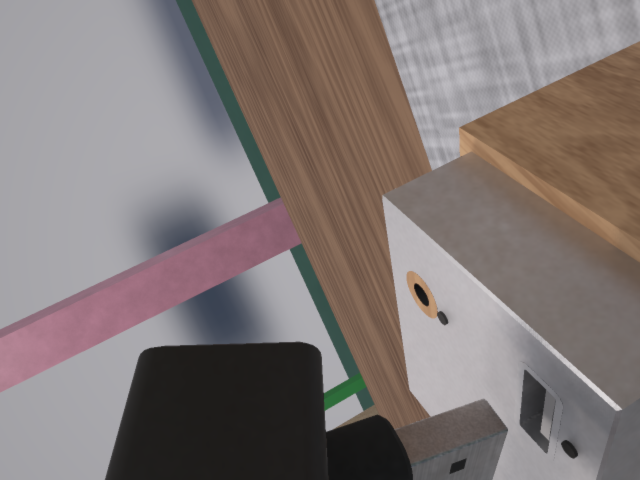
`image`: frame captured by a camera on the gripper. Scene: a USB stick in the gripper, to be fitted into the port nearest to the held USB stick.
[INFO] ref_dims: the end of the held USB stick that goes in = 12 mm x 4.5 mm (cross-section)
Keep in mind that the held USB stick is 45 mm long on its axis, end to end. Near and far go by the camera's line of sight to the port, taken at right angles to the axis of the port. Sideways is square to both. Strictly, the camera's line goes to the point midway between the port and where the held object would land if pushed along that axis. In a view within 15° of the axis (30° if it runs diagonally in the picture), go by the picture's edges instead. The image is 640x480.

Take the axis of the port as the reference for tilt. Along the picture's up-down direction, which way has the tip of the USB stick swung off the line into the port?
Downward
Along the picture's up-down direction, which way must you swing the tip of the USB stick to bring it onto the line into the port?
Upward
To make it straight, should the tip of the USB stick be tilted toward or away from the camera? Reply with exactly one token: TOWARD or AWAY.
TOWARD
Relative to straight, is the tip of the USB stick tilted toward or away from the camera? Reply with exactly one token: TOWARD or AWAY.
AWAY
